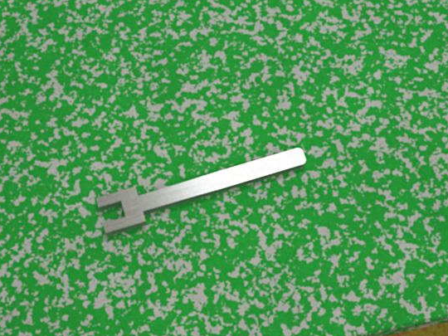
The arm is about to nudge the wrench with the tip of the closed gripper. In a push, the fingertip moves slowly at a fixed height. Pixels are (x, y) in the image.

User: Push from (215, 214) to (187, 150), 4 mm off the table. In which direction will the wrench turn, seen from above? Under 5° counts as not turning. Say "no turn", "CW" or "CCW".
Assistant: CCW
